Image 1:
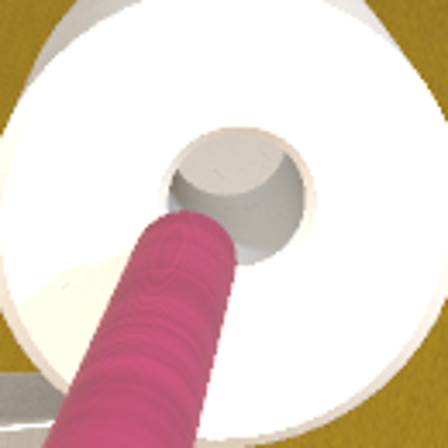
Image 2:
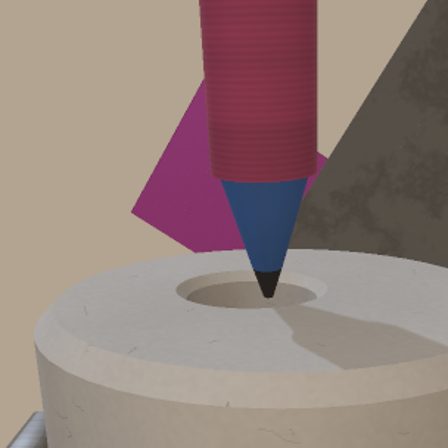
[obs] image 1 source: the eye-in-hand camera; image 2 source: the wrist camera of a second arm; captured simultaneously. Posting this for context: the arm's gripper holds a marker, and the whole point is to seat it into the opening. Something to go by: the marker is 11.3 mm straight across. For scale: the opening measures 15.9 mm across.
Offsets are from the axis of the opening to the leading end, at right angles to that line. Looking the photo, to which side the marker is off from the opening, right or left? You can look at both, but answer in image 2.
Right
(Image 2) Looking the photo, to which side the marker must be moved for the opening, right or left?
Left
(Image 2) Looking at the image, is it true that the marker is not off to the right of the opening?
No
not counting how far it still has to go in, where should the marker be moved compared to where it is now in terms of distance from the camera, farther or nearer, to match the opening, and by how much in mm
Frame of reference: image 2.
farther, 4.9 mm
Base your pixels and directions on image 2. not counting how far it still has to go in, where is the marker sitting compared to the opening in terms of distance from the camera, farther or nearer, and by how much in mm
nearer, 4.9 mm
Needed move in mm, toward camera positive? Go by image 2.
-4.9 mm
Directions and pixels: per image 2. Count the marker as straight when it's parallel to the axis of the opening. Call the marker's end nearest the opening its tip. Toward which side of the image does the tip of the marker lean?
Right
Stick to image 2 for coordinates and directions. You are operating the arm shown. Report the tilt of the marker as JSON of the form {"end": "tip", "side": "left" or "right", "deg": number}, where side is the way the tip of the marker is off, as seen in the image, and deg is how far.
{"end": "tip", "side": "right", "deg": 2}
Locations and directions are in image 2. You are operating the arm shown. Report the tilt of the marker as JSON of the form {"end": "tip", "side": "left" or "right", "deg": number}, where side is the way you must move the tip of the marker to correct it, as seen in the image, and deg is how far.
{"end": "tip", "side": "left", "deg": 2}
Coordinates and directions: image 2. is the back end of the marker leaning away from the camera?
no
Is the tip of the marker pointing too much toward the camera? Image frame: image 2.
No
